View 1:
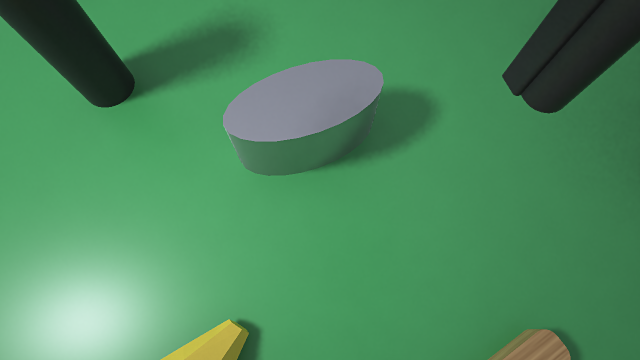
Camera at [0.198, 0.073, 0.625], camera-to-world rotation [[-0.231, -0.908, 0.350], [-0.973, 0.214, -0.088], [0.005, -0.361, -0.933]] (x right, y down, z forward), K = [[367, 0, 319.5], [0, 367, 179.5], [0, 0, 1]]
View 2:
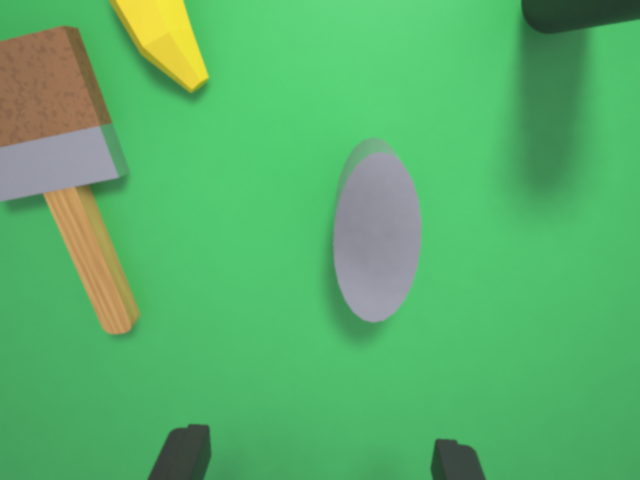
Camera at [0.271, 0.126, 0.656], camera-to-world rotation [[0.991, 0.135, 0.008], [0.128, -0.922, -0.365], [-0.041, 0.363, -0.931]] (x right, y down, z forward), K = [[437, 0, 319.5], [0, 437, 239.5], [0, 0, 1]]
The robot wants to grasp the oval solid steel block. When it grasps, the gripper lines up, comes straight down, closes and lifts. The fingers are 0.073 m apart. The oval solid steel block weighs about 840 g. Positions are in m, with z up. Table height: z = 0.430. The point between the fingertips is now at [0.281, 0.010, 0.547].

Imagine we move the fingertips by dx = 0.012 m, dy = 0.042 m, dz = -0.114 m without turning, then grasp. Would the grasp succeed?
Yes.

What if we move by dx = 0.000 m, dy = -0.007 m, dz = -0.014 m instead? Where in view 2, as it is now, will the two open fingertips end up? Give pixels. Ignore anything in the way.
[220, 425] and [420, 437]

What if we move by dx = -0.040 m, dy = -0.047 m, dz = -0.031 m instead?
[134, 453] and [301, 464]
